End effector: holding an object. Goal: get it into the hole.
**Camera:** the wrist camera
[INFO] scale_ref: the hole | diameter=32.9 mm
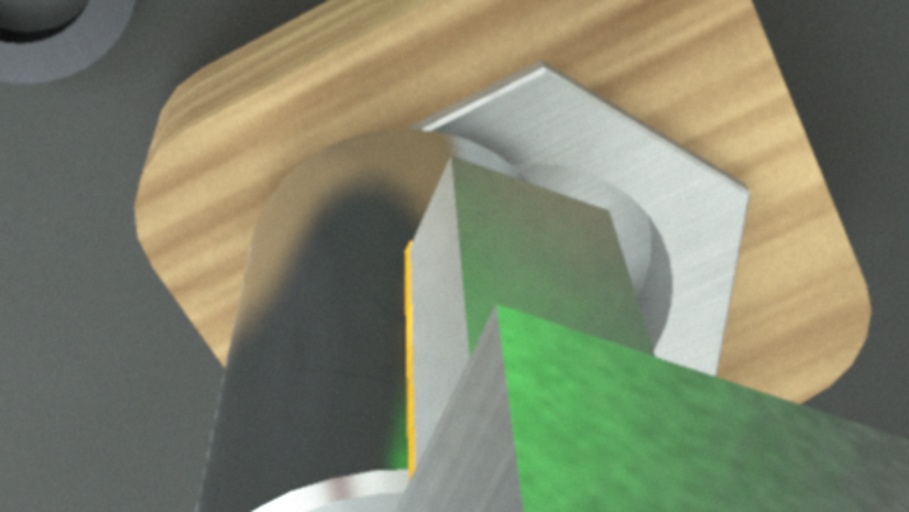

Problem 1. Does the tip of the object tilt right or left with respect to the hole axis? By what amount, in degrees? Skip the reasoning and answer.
right, 3°

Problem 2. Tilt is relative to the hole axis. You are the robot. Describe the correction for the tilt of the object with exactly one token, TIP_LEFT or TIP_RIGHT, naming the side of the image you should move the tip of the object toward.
TIP_LEFT

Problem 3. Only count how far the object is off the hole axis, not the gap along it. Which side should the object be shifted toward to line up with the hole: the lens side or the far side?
the far side

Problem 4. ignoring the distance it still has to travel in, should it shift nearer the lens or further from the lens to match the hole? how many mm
further from the lens, 7.7 mm

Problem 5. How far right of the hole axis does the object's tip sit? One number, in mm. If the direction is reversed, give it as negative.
-11.7

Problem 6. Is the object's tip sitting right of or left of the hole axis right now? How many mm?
left, 11.7 mm

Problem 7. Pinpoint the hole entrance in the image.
[522, 302]

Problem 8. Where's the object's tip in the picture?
[404, 272]

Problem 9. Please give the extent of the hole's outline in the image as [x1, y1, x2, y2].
[371, 164, 672, 425]

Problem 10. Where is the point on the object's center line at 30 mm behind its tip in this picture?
[407, 451]

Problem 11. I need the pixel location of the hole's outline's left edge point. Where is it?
[374, 330]

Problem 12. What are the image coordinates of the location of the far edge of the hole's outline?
[543, 423]

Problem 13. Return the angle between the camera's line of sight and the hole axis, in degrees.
31°

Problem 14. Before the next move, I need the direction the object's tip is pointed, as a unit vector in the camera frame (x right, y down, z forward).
[0.00, -0.48, 0.87]

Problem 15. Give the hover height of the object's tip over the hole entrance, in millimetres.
2.3 mm

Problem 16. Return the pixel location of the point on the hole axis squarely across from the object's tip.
[525, 313]

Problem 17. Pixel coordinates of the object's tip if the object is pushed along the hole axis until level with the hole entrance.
[403, 261]
